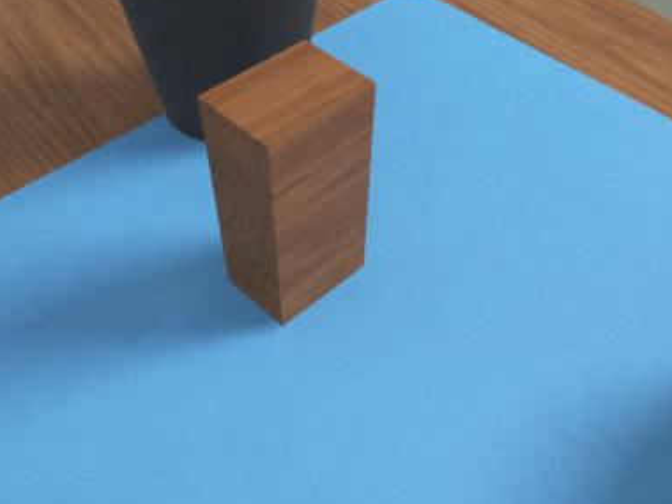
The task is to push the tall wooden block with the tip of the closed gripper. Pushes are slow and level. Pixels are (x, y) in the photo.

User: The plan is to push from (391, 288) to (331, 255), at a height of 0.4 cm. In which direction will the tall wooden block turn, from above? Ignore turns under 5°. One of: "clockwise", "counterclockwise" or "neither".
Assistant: counterclockwise
